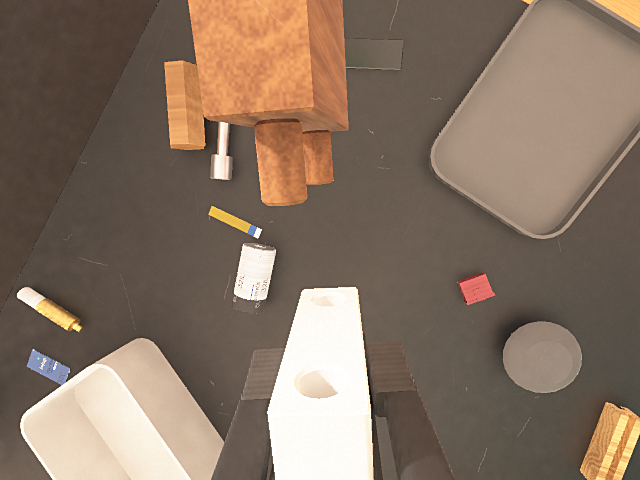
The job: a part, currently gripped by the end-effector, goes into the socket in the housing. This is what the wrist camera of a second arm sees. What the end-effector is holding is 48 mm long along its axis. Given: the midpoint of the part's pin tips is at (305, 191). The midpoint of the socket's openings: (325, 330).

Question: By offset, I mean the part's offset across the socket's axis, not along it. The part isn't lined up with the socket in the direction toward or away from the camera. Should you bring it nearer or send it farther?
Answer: Nearer

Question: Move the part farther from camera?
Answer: No

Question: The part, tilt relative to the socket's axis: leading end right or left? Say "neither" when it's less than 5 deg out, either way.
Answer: neither

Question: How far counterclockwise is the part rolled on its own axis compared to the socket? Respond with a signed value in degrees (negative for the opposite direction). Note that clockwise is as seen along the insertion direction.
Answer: -6

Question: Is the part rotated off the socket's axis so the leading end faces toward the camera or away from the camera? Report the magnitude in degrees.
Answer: 0 deg

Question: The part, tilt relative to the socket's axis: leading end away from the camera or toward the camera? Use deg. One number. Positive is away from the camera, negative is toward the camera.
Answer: 0

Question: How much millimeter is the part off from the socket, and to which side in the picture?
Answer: 1.9 mm to the left

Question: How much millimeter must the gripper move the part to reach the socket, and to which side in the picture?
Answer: 1.9 mm to the right

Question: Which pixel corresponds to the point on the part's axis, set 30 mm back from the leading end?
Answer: (293, 27)

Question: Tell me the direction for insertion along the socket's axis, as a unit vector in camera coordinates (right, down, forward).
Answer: [0.07, 0.97, 0.22]

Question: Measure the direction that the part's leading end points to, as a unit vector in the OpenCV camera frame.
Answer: [0.07, 0.97, 0.22]

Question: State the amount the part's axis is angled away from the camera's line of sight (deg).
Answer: 84 deg

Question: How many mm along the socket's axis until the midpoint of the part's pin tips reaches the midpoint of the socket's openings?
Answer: 29.3 mm

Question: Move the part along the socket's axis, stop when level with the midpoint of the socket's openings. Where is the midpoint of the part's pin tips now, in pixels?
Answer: (316, 322)

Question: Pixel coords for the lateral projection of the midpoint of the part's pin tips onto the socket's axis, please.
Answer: (315, 192)

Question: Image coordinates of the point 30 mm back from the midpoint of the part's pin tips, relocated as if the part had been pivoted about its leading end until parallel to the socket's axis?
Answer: (293, 27)
